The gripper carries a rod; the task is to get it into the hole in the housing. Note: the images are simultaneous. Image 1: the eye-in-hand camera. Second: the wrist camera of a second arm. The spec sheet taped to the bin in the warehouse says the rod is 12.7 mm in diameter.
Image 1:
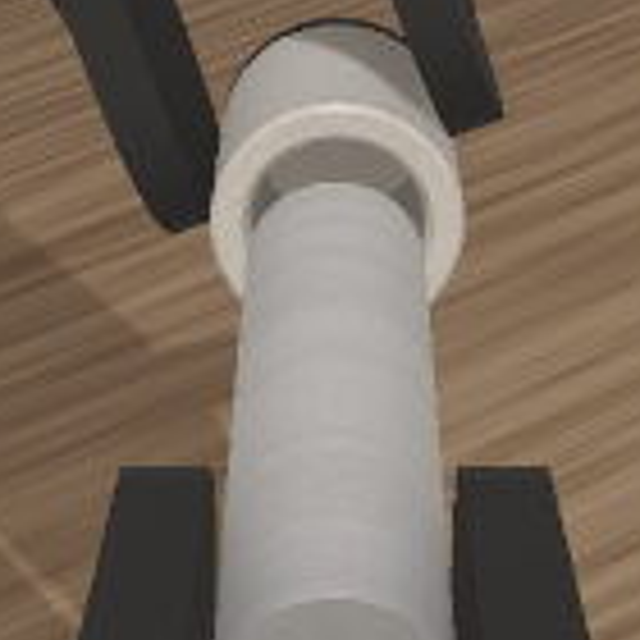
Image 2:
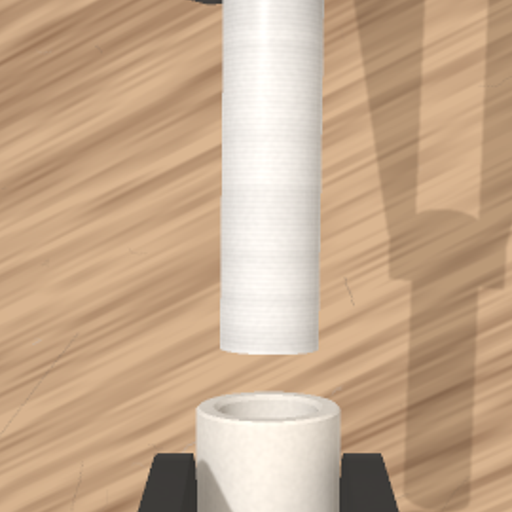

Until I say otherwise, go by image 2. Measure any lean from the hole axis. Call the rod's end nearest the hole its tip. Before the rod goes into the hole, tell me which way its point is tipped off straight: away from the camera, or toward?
Toward
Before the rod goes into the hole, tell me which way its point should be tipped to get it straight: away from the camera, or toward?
Away
